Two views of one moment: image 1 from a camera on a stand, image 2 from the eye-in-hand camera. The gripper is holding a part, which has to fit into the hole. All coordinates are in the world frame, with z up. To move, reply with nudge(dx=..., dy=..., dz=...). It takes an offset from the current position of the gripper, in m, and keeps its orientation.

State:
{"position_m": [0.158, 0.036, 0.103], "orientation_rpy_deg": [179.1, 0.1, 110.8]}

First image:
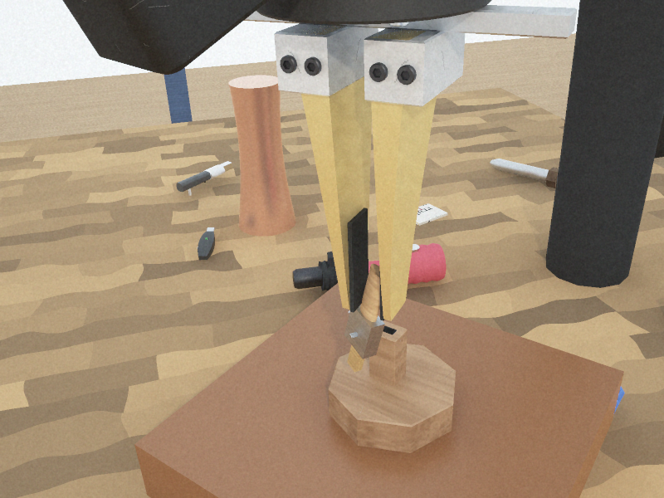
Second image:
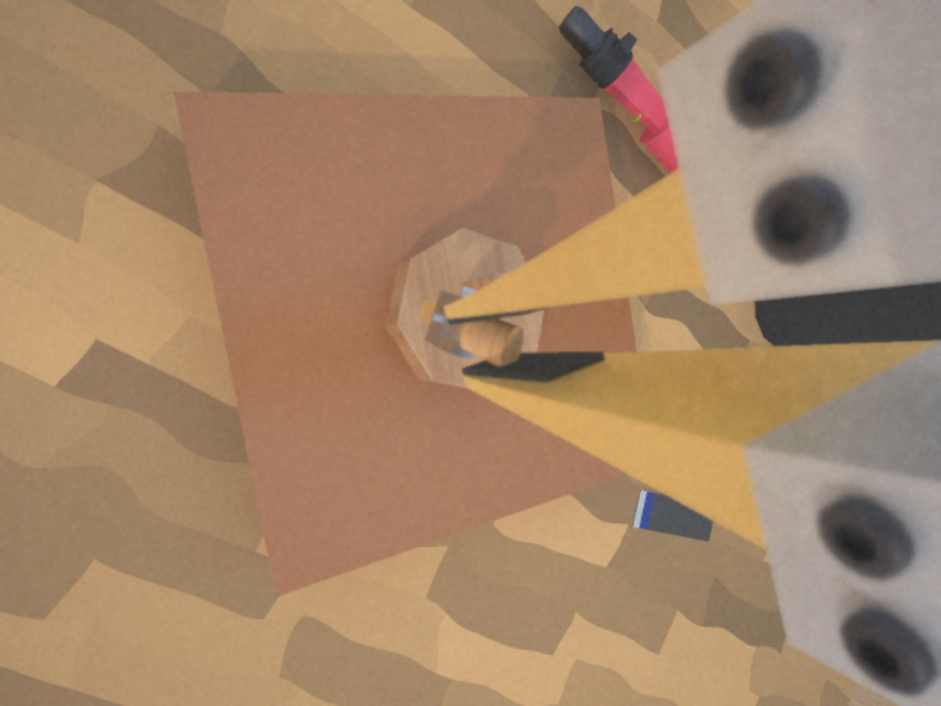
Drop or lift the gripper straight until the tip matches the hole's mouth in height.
nudge(dx=0.000, dy=0.000, dz=-0.001)
